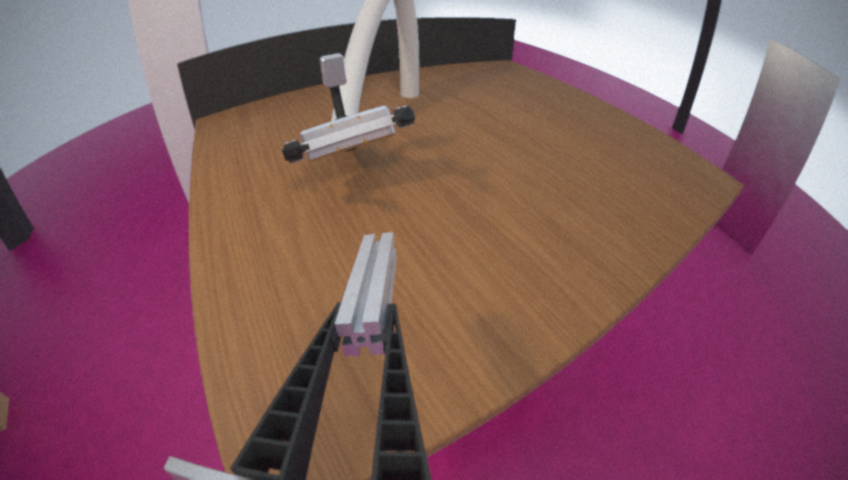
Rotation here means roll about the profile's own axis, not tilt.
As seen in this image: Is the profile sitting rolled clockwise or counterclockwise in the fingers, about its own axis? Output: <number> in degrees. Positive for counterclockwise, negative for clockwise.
+7.1
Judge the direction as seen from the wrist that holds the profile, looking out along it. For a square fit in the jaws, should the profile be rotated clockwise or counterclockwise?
Clockwise
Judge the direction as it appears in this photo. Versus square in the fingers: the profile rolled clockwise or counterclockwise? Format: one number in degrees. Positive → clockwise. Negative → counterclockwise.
-7.1
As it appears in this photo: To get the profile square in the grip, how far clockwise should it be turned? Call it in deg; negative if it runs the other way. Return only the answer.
+7.1
